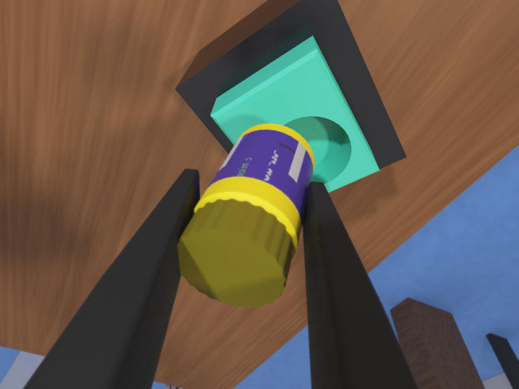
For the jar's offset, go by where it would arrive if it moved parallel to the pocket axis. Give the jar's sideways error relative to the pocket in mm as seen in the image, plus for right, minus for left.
-15.6 mm
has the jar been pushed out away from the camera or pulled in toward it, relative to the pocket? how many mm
pulled in toward the camera, 16.0 mm
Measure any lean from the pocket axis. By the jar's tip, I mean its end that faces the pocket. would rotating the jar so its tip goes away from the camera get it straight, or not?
no
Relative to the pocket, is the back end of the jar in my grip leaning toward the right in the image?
No
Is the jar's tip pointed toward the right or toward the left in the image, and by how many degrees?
Toward the right, 11°
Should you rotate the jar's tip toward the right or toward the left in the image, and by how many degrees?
Toward the left, 11°
